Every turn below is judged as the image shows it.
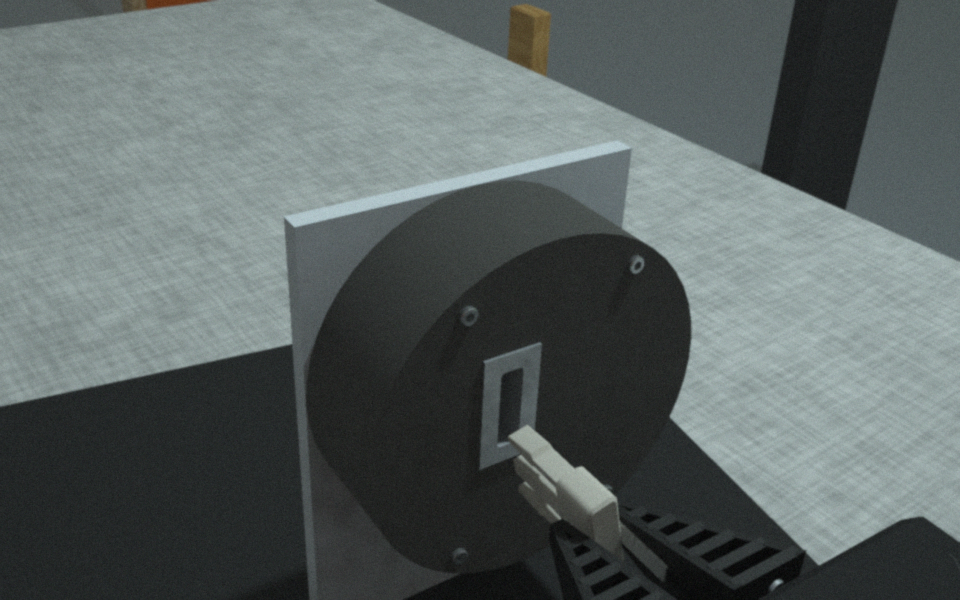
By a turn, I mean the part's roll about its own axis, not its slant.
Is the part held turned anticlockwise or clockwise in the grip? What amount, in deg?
14° anticlockwise
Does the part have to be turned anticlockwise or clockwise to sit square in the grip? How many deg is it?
14° clockwise
